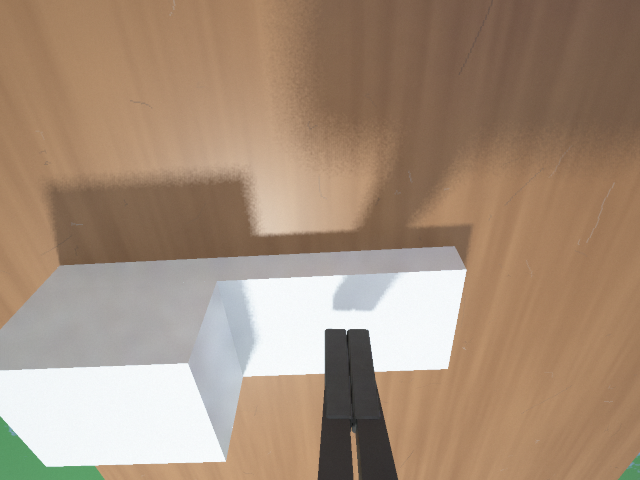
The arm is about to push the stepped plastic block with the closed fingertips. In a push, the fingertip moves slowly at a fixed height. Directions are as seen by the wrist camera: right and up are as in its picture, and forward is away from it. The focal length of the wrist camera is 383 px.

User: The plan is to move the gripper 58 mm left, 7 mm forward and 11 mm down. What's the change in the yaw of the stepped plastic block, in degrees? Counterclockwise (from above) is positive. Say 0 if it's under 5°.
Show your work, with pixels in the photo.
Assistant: The push goes from (346, 336) to (180, 361).
In the photo, it goes mostly left.
The center of mass is at (198, 346). Projected to the push's height, it's at (195, 355).
The push's line passes through the center of mass.
Pushing left, through the center of mass, slides it with almost no turn.
Answer: 0
